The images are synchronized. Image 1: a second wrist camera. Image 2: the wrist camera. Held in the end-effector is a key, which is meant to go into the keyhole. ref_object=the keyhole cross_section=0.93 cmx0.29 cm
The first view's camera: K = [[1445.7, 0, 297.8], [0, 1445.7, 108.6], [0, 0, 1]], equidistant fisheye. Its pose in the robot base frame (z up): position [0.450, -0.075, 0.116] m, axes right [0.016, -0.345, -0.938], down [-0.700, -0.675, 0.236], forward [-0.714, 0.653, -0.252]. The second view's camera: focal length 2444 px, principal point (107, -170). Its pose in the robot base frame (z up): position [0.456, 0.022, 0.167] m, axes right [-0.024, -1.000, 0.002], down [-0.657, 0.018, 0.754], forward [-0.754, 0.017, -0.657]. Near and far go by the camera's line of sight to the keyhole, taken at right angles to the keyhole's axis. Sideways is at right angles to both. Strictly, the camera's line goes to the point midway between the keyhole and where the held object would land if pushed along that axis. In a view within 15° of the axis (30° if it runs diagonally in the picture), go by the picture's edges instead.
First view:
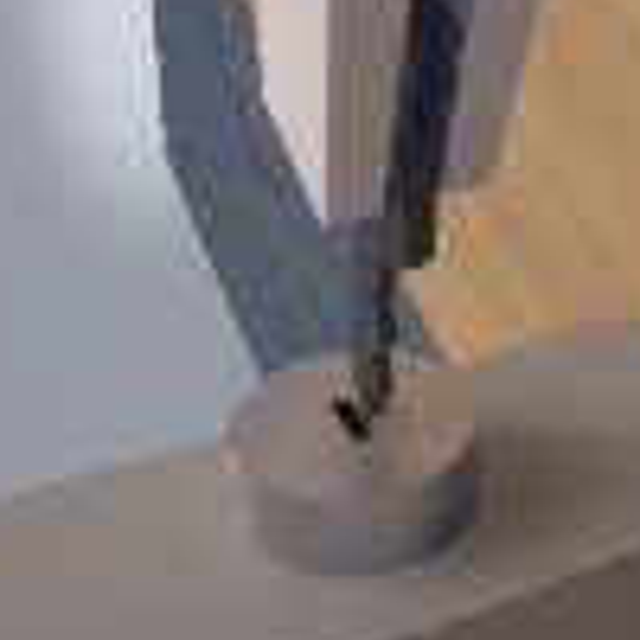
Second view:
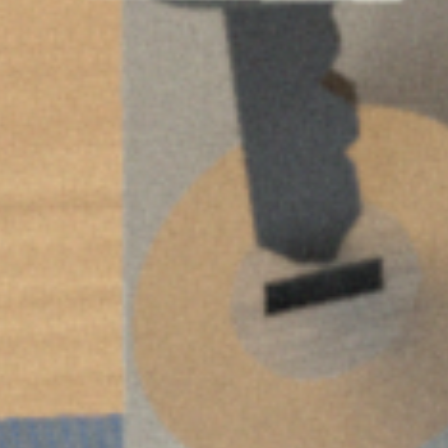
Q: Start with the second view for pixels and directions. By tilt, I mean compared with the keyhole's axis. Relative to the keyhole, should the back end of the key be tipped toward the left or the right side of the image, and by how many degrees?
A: Toward the left side, 15 degrees
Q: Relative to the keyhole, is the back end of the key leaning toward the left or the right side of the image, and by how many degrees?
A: Toward the right side, 15 degrees
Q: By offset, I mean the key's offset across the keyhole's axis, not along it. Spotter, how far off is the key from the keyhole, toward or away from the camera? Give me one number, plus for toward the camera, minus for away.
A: -2.5 mm
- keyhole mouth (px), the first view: (351, 419)
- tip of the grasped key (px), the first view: (371, 409)
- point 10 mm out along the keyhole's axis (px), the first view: (343, 352)
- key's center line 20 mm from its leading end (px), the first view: (376, 299)
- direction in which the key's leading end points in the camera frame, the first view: [0.01, 0.76, 0.64]
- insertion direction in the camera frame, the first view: [0.12, 0.91, 0.41]
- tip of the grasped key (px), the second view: (316, 251)
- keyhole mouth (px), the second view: (323, 287)
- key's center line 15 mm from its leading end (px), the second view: (303, 134)
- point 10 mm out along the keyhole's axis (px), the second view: (273, 219)
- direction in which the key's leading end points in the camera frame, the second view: [0.12, 0.66, 0.74]
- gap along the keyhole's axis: 0.5 mm
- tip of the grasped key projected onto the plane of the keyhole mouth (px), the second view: (318, 255)
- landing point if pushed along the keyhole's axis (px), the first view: (371, 412)
